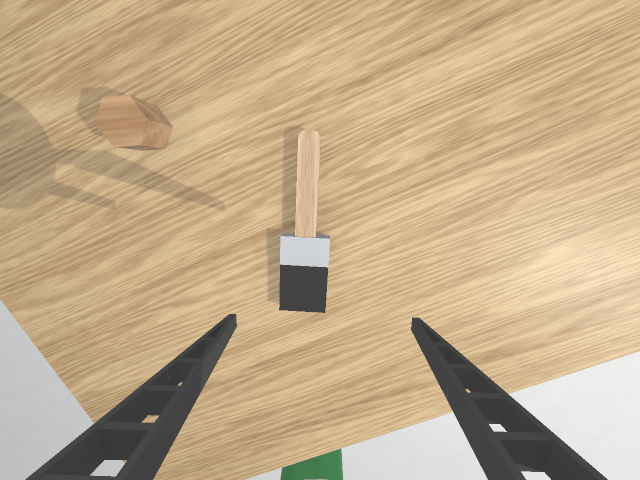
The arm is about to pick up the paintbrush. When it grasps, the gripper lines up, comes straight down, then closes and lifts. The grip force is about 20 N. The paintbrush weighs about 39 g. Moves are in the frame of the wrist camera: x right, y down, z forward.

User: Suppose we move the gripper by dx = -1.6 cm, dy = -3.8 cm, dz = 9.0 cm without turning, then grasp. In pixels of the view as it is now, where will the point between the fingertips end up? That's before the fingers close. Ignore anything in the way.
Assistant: (302, 243)

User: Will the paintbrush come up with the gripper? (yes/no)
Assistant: no
